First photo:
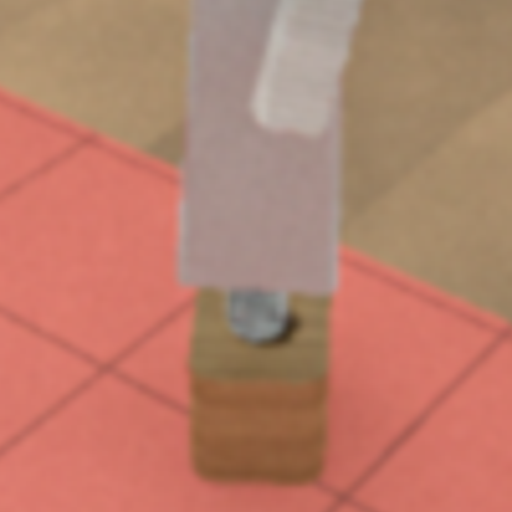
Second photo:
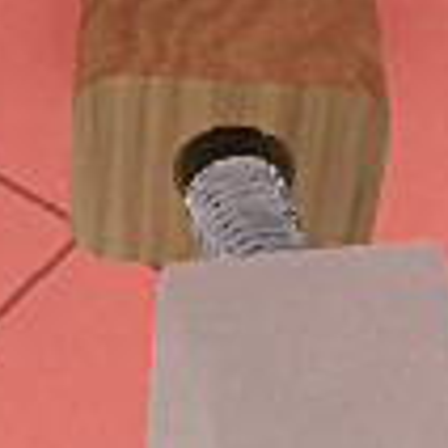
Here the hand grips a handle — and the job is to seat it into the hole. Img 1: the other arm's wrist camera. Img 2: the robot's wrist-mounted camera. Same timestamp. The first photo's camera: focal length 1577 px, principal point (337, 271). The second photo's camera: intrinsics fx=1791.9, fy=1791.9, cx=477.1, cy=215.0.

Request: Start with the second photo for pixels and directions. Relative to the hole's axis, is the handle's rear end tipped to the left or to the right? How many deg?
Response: Right, 12°

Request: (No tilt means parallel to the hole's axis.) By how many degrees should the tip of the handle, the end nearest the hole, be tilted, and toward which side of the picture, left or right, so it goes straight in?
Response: 12° to the right

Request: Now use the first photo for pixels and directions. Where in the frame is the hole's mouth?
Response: (266, 323)

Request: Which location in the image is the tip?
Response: (256, 319)

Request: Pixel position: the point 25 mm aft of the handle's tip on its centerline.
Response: (260, 223)

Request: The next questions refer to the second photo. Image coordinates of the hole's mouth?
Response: (233, 172)

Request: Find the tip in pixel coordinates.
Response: (234, 192)

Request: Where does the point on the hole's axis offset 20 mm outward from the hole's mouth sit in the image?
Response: (238, 314)

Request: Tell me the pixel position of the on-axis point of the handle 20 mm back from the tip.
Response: (282, 330)

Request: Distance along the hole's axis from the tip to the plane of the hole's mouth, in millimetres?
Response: 1.1 mm

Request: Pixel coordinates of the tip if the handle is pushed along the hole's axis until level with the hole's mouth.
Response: (233, 185)

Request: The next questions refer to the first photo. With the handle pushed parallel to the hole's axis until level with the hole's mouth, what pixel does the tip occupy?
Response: (256, 323)
